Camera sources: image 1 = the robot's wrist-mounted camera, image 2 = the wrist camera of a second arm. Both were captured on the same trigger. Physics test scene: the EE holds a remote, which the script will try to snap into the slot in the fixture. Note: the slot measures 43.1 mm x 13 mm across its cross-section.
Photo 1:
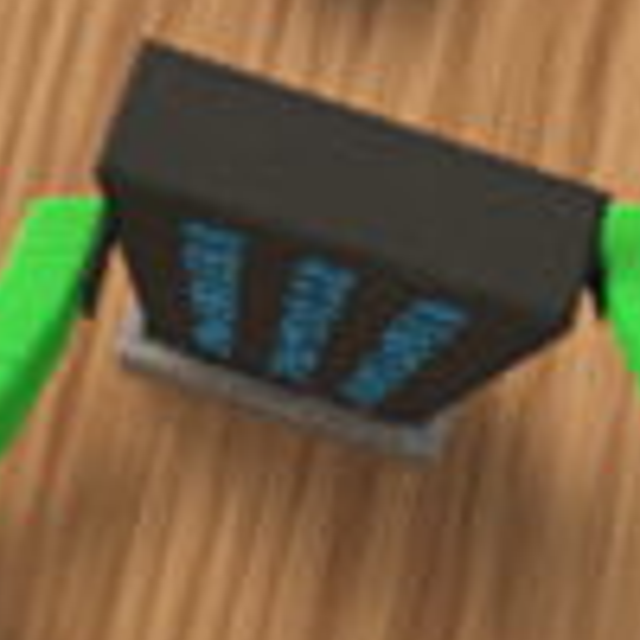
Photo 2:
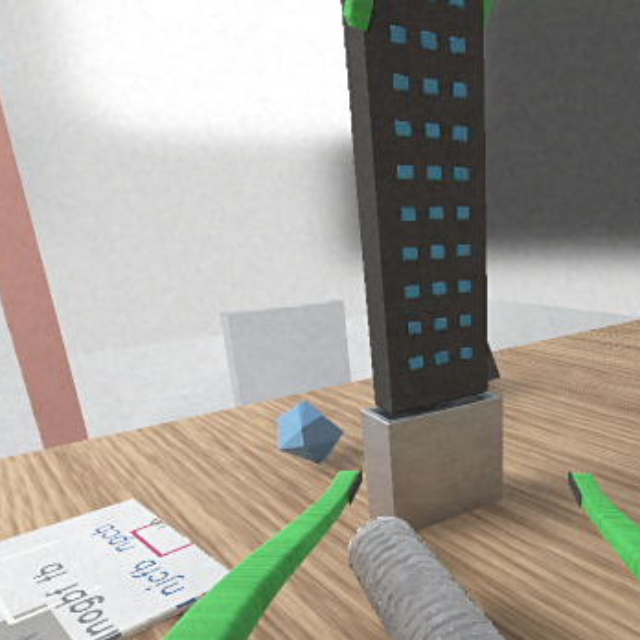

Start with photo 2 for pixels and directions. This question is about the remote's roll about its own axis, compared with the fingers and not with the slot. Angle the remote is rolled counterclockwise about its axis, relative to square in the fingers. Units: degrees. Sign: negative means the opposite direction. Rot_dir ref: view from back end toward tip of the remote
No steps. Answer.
-18

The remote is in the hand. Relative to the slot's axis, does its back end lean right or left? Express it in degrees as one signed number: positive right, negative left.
-1

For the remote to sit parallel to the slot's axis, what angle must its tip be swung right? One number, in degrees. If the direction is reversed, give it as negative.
-1

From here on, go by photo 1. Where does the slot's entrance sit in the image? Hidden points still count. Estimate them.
(297, 339)

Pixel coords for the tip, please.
(298, 339)

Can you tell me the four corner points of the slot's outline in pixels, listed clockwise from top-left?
(174, 252), (449, 344), (422, 428), (144, 335)

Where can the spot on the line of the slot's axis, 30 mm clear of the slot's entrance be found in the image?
(308, 319)

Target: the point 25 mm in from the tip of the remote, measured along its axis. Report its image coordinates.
(305, 321)

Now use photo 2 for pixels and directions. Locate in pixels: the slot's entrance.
(433, 402)

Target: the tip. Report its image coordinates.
(433, 399)

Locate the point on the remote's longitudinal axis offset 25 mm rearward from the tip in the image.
(430, 333)

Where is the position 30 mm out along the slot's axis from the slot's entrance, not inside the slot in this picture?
(430, 322)

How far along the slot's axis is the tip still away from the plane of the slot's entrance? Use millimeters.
1.2 mm

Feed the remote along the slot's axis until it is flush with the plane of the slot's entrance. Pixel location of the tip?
(433, 402)

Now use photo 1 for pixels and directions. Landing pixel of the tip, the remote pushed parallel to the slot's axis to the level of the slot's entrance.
(298, 339)
